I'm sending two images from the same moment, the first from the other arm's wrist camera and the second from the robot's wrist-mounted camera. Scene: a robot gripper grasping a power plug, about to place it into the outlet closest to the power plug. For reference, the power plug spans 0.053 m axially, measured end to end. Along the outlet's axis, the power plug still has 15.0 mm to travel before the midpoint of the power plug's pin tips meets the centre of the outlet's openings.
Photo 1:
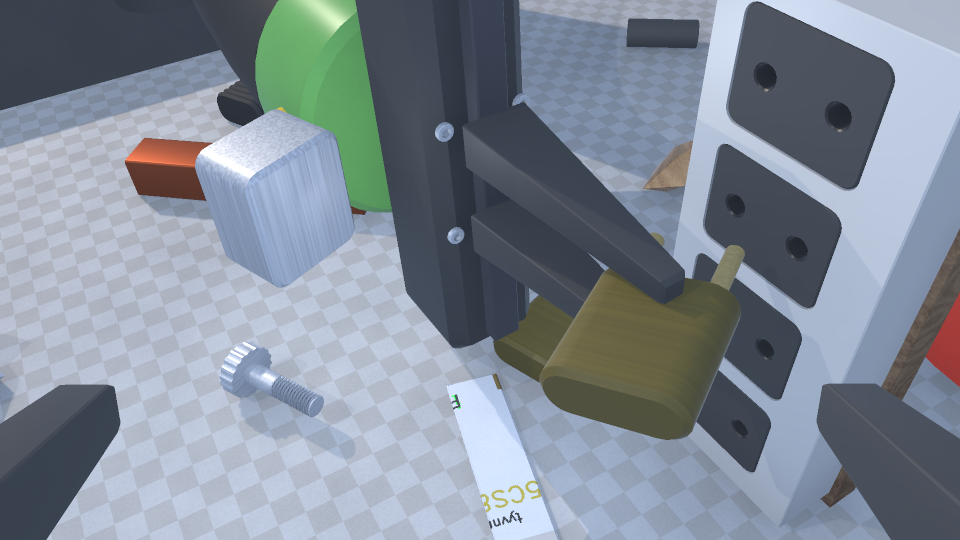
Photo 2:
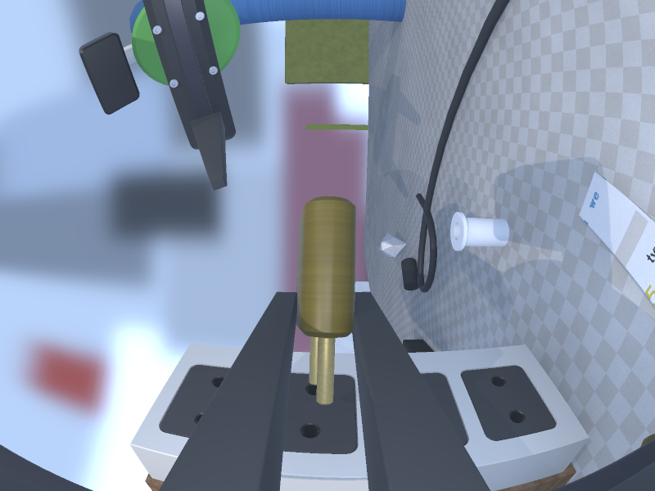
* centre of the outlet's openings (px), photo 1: (764, 226)
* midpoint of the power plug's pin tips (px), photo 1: (695, 244)
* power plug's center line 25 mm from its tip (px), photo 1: (658, 314)
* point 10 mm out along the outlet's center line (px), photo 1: (733, 242)
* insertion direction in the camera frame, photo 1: [0.85, -0.39, 0.36]
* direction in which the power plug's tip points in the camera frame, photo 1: [0.48, -0.62, 0.62]
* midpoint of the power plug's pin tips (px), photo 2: (319, 392)
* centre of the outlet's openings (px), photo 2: (312, 408)
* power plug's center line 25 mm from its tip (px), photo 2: (322, 307)
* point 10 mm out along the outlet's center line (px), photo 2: (311, 388)
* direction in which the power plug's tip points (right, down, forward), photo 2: [-0.03, 0.99, -0.16]
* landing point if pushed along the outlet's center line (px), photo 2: (320, 424)
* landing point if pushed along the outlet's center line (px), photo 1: (741, 221)
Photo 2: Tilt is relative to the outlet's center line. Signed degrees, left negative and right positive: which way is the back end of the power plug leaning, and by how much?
+3°
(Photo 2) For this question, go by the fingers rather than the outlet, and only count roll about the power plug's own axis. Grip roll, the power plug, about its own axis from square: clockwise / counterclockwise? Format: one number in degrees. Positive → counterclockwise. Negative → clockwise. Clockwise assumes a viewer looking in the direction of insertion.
8
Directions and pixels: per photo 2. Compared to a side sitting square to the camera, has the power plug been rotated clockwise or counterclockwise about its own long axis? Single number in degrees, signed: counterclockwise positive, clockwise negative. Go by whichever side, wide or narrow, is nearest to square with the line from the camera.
8
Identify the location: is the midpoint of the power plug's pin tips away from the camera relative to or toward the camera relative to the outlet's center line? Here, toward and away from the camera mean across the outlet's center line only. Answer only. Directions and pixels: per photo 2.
toward
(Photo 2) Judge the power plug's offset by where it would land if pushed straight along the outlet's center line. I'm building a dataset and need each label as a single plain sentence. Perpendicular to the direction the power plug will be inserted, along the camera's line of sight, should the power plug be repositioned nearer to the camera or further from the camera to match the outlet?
It should be repositioned further from the camera.
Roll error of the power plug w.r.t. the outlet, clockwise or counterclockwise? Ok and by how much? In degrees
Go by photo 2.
10° counterclockwise
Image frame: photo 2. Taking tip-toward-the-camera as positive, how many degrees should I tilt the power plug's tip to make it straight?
-29 degrees
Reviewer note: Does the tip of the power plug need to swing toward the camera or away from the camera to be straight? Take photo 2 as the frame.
The tip needs to swing 29° away from the camera.
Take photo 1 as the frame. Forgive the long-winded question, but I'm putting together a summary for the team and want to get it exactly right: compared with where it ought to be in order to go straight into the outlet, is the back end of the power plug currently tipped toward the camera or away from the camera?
Toward
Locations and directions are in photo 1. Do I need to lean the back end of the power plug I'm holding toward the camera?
No.
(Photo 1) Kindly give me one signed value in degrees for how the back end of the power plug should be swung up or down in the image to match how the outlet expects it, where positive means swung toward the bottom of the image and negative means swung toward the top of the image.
-23°
